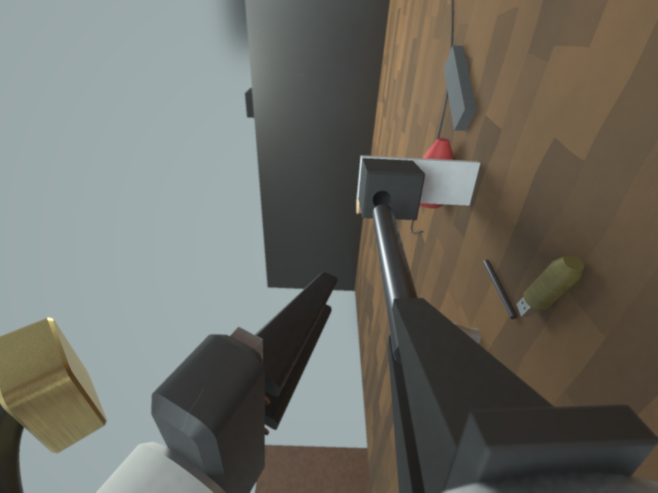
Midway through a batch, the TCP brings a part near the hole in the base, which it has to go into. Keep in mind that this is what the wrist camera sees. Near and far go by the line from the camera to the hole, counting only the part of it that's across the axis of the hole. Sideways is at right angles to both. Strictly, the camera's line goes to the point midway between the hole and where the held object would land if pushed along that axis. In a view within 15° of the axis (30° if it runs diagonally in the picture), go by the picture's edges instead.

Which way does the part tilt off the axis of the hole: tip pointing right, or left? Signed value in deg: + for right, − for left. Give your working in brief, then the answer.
Tip at [382, 213]
50 mm back along its center line: [391, 252]
If it were straight, that would be at [396, 250]
The difference has a component of 5.6 px left
At about 1.97 px/mm, that's 5.6 / 1.97 = 2.8 mm
Its back end leans asin(2.8 / 50) = 3° that way, so its tip points right
Final answer: +3
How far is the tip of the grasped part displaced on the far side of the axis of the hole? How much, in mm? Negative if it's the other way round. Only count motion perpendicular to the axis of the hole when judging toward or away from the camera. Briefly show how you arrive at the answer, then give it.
Tip at [382, 213], hole at [381, 199]
Gap along the axis ≈ 28.7 mm
Pushed straight in, it lands at [377, 198]
Its miss has a component of 2.3 px toward the camera
Scale that way ≈ 1.29 px/mm
Offset = 2.3 / 1.29 = 1.8 mm
Final answer: -1.8
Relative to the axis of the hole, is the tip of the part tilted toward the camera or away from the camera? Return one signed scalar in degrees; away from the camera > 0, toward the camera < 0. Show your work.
If it were straight, the part would be seen about 24° from end-on
It's seen about 24° from end-on
Its back end leans 24 - 24 = 0°
Final answer: 0
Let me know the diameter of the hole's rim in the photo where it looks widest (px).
19 px
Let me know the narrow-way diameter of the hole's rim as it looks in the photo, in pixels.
17 px
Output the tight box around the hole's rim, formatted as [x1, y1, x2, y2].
[372, 190, 391, 208]
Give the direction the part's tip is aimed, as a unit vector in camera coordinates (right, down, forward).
[0.05, -0.48, 0.87]
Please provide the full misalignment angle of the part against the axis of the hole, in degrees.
3°
